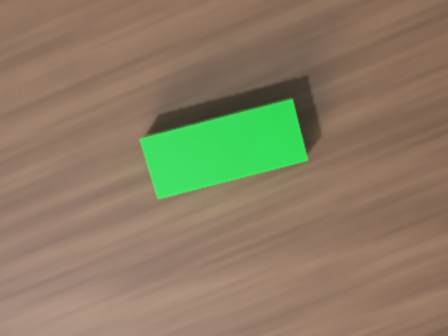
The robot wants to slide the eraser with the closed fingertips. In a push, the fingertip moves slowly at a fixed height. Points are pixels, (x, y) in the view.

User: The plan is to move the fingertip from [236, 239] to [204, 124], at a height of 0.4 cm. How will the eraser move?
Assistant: It slides, and turns clockwise by about 25° (seen from above).

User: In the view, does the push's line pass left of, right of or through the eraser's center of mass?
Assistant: Left of it

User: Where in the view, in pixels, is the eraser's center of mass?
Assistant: [225, 147]

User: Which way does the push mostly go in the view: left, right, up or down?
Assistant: up
